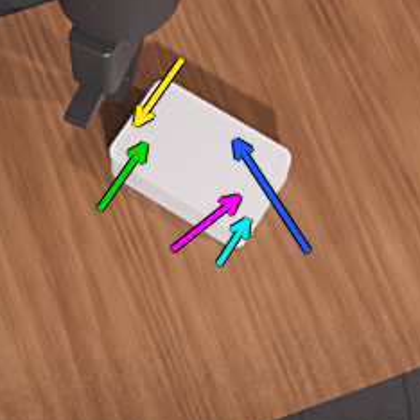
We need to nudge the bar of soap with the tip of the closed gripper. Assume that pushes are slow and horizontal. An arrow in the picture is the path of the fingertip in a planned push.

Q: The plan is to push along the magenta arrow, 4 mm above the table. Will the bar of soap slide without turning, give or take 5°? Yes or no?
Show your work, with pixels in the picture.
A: The push goes from (173, 248) to (237, 197).
In the picture, it goes mostly right.
The center of mass is at (199, 163). Projected to the push's height, it's at (198, 168).
The push's line passes below the center of mass.
Pushing right, below the center of mass, turns it counterclockwise.
Answer: No
